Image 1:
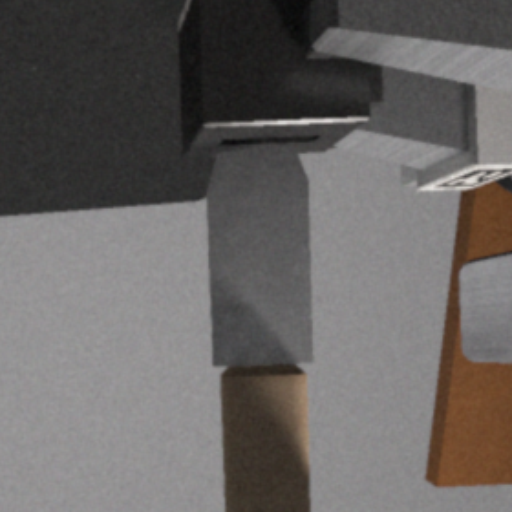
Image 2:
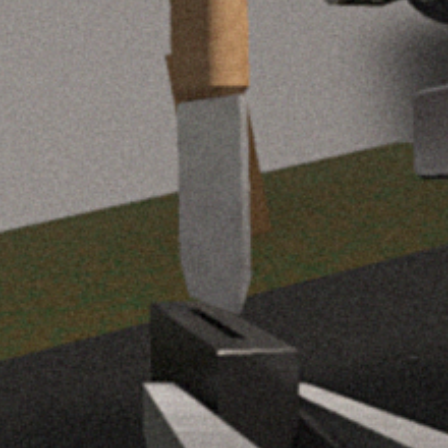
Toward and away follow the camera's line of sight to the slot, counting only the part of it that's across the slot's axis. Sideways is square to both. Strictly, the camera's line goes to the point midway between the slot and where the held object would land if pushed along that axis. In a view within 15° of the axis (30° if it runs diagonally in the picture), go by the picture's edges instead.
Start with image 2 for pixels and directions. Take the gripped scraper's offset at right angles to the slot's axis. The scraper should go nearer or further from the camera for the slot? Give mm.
Nearer, 5 mm.
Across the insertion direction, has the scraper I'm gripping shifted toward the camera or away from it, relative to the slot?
It has shifted away from the camera.
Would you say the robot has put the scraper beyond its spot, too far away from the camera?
Yes
